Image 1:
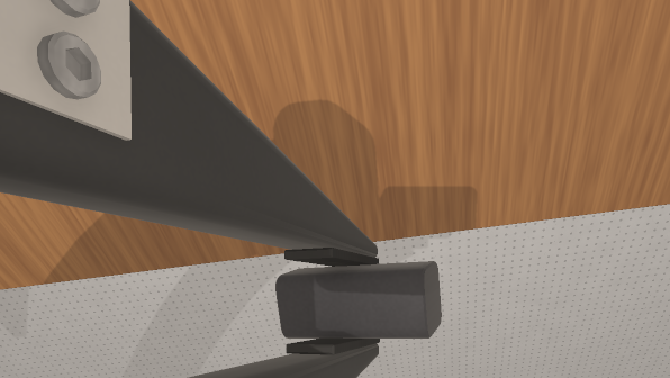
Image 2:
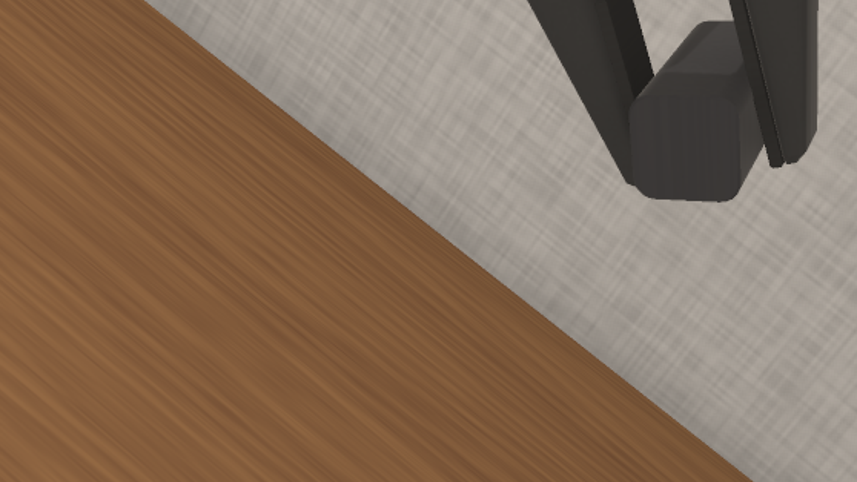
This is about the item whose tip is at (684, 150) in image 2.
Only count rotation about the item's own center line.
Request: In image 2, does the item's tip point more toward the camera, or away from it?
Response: Toward
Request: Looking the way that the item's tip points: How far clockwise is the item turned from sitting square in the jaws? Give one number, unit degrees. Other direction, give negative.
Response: -13
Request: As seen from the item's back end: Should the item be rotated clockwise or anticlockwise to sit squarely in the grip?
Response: Clockwise
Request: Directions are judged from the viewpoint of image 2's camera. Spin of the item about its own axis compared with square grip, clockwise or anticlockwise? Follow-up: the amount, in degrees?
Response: Clockwise, 13°
